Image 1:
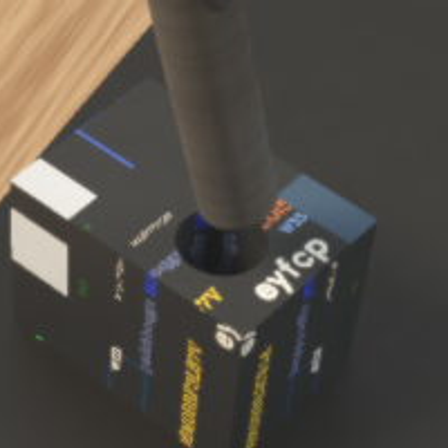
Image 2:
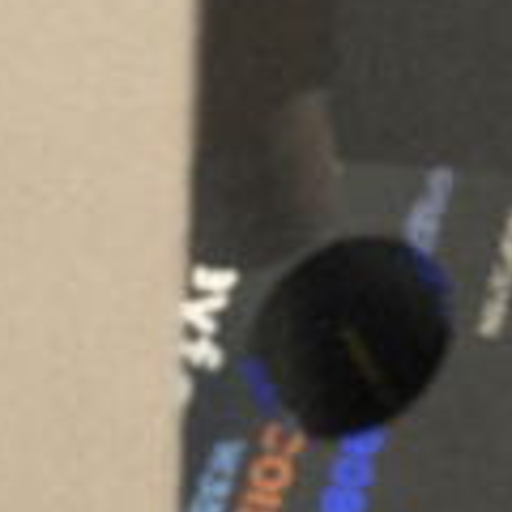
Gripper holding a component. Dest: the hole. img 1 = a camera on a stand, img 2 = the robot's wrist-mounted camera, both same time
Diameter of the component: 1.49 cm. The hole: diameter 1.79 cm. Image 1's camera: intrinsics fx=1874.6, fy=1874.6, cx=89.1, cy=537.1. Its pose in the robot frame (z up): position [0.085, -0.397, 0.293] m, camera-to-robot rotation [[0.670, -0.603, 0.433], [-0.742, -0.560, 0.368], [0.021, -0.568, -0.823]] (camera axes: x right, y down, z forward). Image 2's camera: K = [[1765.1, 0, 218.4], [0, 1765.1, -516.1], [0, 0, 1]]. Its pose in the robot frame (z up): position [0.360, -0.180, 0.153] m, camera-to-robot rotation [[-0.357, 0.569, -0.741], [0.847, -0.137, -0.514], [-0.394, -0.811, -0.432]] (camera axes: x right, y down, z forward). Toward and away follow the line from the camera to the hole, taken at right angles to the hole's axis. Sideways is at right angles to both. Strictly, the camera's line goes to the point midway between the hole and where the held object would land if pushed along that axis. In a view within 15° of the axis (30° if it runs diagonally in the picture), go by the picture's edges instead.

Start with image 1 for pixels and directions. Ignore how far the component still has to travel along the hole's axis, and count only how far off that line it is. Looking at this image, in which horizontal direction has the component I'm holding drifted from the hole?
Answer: To the right.

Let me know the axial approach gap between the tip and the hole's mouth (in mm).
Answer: 12.9 mm

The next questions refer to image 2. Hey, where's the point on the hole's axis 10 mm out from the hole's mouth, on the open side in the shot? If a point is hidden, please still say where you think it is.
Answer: (302, 255)

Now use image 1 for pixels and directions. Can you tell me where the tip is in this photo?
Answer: (239, 205)

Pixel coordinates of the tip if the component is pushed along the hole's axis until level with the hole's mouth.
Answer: (233, 254)

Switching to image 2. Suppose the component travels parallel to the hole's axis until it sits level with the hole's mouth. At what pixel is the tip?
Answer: (312, 316)

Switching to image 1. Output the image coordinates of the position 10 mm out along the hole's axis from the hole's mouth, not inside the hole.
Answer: (225, 203)

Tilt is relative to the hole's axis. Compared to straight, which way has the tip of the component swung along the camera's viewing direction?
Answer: Away from the camera

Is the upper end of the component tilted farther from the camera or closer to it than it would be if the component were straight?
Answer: closer

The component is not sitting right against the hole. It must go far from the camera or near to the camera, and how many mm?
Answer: Far from the camera, by 2.9 mm.

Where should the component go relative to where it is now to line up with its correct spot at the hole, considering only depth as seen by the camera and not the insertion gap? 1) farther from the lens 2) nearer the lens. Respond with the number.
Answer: 1

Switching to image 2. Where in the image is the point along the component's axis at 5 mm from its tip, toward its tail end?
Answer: (239, 167)

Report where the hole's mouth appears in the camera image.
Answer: (348, 332)

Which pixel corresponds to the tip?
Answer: (251, 216)

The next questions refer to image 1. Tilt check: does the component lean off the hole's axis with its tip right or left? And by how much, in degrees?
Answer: Right, 13°

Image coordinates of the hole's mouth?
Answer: (221, 241)

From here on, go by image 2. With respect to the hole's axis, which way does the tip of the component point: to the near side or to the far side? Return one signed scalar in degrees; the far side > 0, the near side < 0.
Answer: -1
